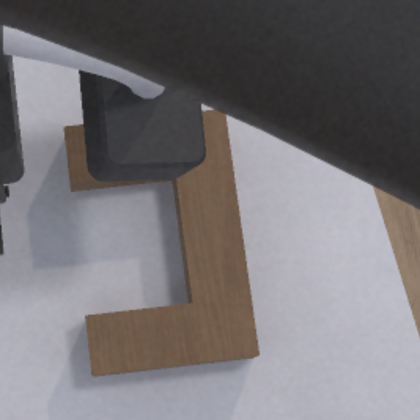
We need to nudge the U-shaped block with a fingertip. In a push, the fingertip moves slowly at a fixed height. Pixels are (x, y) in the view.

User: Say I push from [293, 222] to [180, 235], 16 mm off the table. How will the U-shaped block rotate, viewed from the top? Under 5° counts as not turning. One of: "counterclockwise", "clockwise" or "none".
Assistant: none
